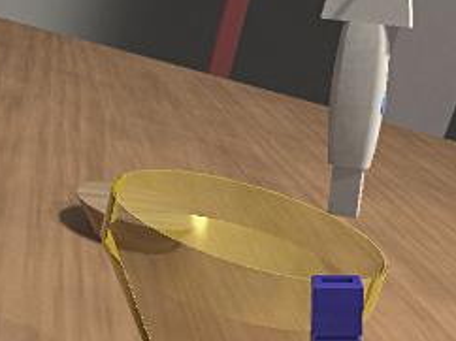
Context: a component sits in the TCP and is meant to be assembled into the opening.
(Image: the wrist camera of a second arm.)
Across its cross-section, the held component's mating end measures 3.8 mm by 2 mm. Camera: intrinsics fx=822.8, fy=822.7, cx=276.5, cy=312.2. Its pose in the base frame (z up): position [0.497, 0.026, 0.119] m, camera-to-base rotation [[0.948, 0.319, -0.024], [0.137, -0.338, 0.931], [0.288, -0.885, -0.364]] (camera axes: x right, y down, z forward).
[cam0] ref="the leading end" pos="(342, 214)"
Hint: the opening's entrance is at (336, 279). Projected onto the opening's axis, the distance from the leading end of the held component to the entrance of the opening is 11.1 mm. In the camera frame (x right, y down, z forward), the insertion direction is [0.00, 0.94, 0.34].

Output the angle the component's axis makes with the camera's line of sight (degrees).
77 deg
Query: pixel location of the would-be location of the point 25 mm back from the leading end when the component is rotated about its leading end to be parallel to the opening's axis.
(348, 8)
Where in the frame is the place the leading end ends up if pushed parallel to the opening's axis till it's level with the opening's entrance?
(340, 296)
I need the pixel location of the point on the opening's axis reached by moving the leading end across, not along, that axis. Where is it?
(338, 202)
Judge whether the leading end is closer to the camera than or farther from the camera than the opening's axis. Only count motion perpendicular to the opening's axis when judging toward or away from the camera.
closer
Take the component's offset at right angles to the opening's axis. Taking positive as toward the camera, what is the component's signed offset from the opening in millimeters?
+7 mm
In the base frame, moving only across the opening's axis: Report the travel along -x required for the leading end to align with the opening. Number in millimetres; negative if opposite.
1
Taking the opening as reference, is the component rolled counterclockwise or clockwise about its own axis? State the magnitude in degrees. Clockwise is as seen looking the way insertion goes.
Can't tell exactly from this view: probably between 34 deg clockwise and 4 deg clockwise. A closer look or another angle would help.
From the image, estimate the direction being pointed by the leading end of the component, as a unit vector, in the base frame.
[0.20, -0.01, -0.98]
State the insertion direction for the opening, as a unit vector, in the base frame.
[0.29, 0.00, -0.96]
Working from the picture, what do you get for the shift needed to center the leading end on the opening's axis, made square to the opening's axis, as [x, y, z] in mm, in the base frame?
[-0.9, 7.1, -0.3]
